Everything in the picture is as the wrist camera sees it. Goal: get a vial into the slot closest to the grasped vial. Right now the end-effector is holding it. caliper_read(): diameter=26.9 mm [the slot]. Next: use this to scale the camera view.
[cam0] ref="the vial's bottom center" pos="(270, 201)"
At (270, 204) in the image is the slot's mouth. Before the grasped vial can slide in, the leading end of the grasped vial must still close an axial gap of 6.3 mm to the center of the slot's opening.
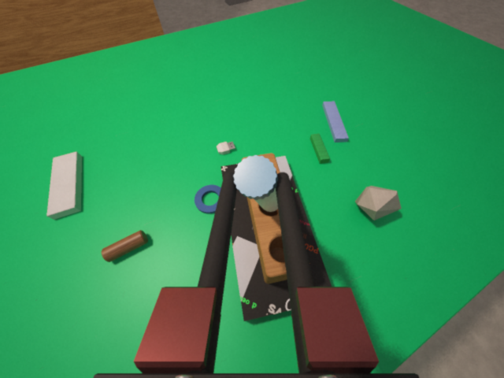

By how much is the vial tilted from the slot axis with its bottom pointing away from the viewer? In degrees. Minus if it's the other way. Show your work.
Bottom at (270, 201)
50 mm back along its center line: (264, 192)
If it were straight, that would be at (273, 176)
The difference has a component of 14.8 px toward the viewer
At about 0.93 px/mm, that's 14.8 / 0.93 = 15.9 mm
Its top leans asin(15.9 / 50) = 19° that way, so its bottom points away from the viewer
Final answer: 19

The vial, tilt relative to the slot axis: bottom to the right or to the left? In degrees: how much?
Right, 7°

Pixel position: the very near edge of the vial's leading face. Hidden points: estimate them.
(269, 210)

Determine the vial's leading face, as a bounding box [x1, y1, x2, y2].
[261, 192, 279, 210]

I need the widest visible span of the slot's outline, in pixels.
24 px

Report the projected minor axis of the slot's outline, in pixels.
21 px

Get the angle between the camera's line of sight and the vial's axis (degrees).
11°

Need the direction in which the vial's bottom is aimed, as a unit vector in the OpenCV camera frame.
[0.17, 0.23, 0.96]

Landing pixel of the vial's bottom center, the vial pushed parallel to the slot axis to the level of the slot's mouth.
(270, 203)

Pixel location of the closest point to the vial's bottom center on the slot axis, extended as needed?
(270, 202)
